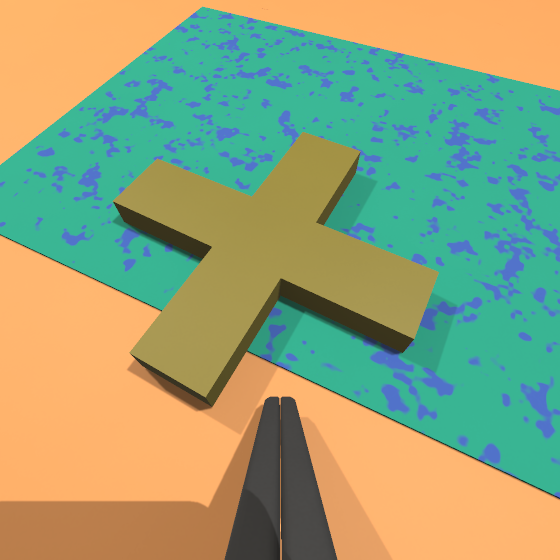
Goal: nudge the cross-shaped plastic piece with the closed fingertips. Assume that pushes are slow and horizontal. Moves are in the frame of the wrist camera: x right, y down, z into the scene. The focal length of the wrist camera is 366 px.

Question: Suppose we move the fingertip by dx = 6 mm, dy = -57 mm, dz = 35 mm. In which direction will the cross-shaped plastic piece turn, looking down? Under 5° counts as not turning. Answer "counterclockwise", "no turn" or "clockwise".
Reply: counterclockwise

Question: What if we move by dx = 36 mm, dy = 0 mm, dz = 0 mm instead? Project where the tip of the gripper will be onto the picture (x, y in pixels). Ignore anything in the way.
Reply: (402, 403)
